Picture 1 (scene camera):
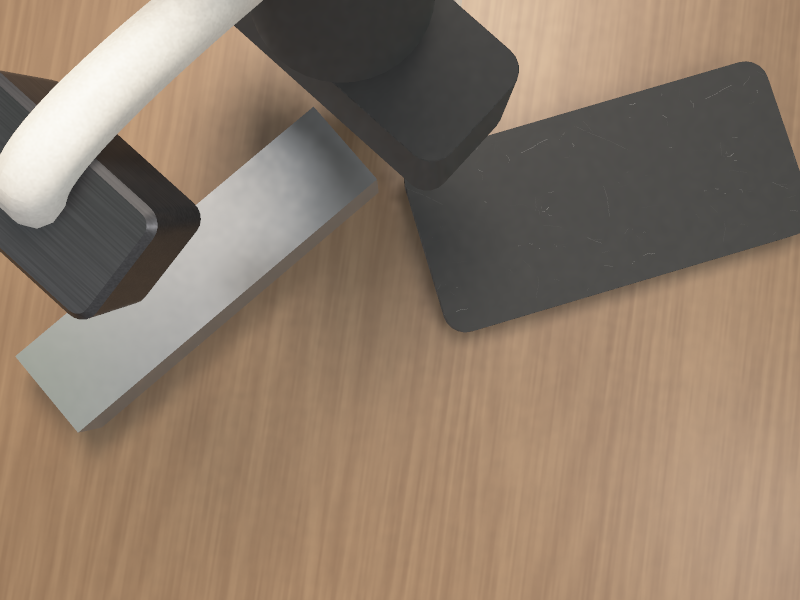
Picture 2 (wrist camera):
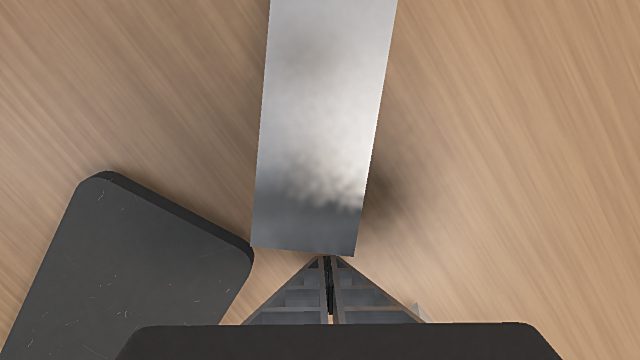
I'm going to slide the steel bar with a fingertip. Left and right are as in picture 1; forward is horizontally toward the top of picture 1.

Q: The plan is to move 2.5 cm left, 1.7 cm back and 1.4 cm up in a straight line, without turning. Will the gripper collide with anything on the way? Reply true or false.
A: true
